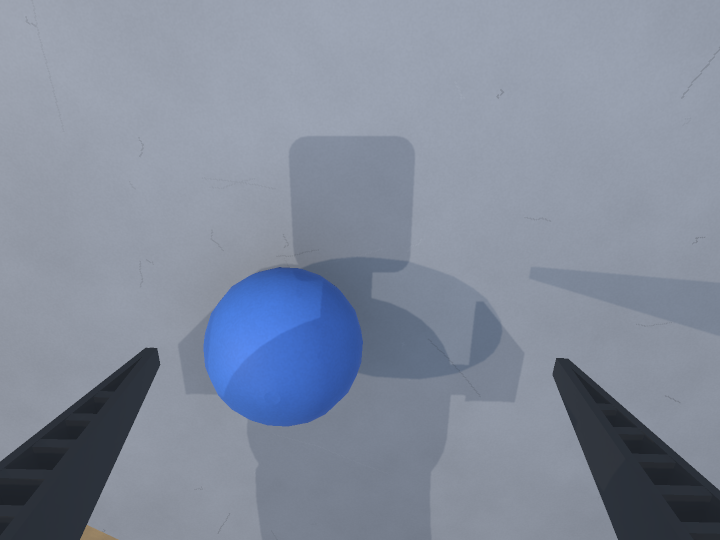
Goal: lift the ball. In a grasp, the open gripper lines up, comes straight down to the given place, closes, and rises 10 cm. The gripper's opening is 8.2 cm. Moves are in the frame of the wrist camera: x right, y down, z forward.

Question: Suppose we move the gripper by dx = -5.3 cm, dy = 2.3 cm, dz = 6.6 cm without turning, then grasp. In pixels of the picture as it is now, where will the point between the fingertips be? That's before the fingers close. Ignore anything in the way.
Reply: [197, 395]

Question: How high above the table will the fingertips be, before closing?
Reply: 2.7 cm

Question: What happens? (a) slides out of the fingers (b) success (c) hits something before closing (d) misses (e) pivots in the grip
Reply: c

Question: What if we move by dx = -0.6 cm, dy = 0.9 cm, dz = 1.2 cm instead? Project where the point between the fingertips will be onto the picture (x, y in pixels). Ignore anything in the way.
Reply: [331, 392]

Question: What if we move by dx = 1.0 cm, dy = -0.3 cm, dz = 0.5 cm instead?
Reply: [403, 342]

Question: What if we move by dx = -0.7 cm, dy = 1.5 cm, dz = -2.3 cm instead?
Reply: [310, 477]

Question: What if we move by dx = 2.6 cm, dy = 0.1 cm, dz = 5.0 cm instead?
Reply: [443, 337]
